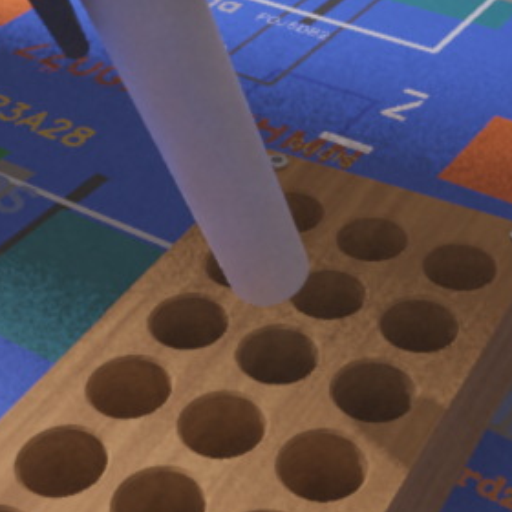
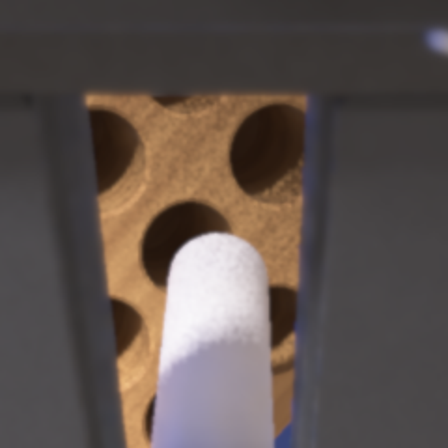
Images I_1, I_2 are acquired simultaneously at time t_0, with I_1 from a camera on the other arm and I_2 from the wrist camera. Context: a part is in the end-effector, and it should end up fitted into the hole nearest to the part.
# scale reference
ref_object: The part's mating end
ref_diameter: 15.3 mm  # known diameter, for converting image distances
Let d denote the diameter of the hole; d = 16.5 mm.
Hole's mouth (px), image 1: (279, 353)
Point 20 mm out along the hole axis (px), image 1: (275, 276)
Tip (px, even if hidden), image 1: (270, 274)

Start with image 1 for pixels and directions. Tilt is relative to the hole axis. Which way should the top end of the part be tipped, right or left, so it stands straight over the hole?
It should be tipped right.

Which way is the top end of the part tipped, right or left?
It's tipped left.
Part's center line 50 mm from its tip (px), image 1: (177, 71)
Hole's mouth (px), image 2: (190, 251)

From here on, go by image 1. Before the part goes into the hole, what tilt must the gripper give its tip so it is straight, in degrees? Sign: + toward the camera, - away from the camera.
+14°
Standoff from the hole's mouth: 20 mm
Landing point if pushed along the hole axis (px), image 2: (186, 248)
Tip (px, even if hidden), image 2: (218, 277)
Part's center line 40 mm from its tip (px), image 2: (214, 405)
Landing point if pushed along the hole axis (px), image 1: (275, 352)

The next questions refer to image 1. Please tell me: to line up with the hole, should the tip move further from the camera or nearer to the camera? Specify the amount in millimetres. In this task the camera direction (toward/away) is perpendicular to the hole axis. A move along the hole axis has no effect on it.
Nearer, 1 mm
